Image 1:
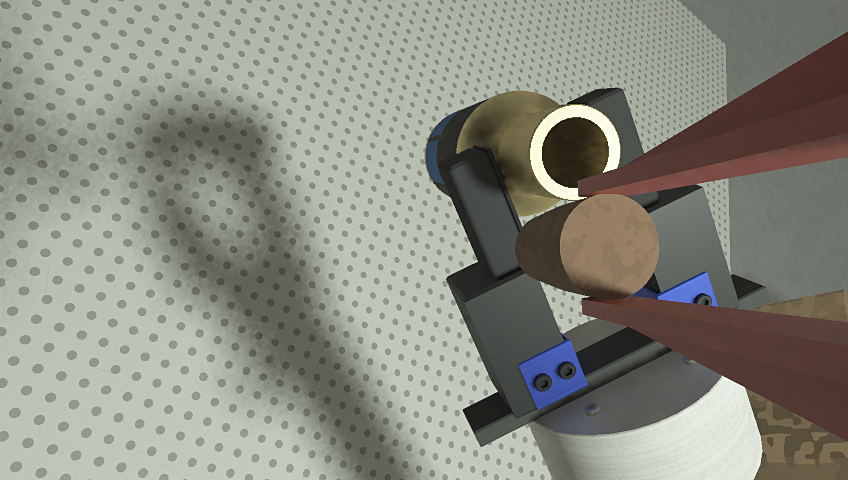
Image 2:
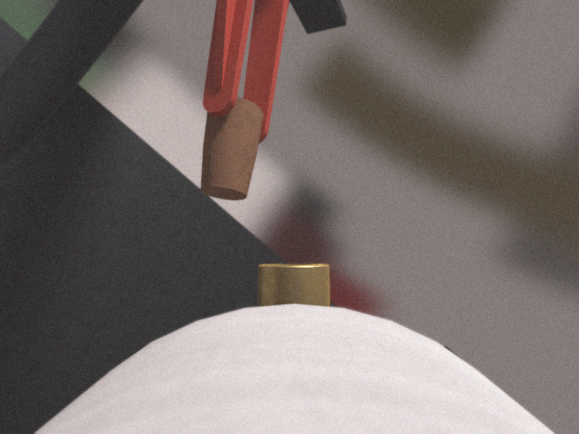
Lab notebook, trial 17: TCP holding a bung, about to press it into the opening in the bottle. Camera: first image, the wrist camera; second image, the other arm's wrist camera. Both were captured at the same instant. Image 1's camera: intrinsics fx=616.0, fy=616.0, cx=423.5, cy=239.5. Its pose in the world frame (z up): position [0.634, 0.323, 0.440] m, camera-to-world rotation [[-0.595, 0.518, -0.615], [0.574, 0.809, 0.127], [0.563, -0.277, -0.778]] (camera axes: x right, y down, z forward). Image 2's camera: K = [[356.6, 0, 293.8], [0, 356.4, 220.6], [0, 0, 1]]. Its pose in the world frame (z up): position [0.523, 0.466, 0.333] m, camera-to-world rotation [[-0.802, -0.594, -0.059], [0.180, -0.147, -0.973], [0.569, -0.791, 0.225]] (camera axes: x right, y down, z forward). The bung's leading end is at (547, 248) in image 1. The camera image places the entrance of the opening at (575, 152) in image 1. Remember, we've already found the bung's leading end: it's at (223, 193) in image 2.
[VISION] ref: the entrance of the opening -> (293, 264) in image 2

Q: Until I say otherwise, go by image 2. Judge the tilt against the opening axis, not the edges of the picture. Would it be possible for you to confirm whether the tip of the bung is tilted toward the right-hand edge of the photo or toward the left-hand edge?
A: It is tilted toward the left-hand edge.
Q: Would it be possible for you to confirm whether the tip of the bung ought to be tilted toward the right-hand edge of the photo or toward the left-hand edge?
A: It ought to be tilted toward the right-hand edge.
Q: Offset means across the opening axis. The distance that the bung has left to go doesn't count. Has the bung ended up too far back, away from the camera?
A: No
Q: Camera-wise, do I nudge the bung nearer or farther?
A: farther
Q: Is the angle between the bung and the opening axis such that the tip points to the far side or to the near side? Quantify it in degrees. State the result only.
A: Near side, 6 degrees
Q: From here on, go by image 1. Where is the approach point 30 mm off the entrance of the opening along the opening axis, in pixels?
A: (632, 151)
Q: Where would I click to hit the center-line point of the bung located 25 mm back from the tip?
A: (601, 246)
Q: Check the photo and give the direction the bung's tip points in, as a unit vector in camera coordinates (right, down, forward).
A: [-0.18, 0.02, 0.98]
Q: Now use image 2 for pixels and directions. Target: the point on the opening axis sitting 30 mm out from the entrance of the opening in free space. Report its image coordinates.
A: (293, 177)
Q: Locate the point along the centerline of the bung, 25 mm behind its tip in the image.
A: (234, 120)
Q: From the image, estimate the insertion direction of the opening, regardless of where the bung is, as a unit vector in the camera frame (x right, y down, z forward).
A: [0.00, 1.00, -0.09]
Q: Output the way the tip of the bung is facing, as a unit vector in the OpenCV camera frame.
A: [-0.10, 0.97, -0.21]
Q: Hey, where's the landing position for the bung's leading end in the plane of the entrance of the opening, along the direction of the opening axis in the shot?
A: (222, 266)
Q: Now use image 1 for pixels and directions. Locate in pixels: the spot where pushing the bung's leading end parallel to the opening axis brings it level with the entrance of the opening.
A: (517, 235)
